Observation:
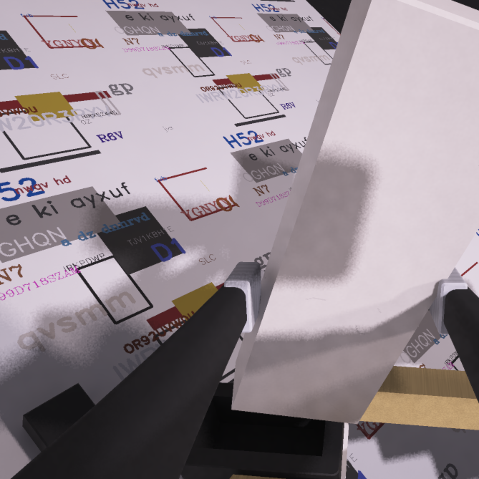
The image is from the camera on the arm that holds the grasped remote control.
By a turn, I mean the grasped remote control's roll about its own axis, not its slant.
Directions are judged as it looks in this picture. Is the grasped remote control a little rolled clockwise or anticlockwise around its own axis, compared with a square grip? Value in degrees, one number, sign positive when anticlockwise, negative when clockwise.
6
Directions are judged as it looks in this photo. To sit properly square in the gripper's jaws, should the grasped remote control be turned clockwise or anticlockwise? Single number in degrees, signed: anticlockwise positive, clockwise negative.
-6
